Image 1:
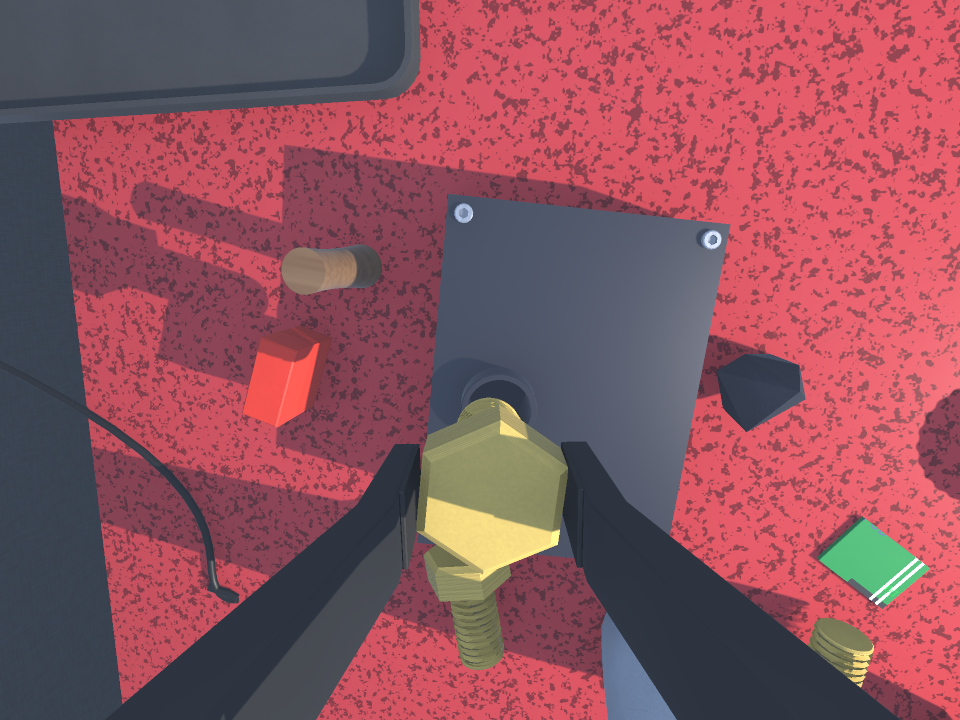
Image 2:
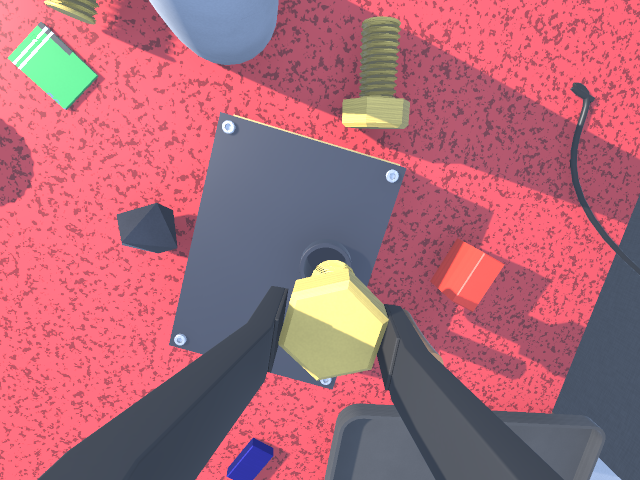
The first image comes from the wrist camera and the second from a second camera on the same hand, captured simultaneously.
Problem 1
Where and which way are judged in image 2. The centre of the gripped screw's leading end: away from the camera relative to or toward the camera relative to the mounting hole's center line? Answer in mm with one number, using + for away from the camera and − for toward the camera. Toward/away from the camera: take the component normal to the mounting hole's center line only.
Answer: 0
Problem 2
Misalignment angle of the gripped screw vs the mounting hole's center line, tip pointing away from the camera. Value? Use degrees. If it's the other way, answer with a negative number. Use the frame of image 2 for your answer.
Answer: -1
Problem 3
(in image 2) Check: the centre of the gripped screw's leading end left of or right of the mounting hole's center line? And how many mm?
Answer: right, 4 mm
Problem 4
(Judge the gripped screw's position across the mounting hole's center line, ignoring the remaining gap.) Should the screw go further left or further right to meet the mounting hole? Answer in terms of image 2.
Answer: left
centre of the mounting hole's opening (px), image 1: [499, 411]
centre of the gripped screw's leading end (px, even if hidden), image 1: [488, 427]
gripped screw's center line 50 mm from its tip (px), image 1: [491, 503]
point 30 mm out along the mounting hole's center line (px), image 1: [502, 444]
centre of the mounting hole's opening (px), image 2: [325, 269]
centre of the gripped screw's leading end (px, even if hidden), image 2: [333, 280]
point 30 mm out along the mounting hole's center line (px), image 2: [324, 290]
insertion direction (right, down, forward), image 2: [0.02, -0.21, 0.98]
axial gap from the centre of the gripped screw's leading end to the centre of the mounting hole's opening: 16 mm
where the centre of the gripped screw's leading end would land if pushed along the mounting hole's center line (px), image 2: [332, 269]
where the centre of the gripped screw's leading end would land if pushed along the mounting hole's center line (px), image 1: [488, 411]
